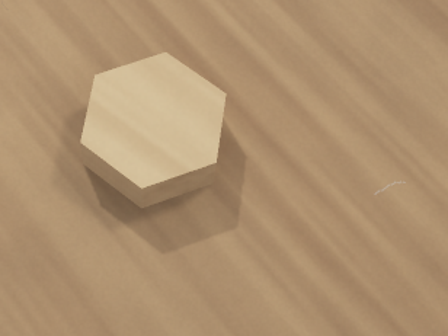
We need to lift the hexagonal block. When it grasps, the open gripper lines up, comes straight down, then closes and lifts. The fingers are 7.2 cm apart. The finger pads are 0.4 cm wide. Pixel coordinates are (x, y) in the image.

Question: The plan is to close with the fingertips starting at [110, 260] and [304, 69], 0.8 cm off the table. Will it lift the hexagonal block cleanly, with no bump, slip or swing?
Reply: No.
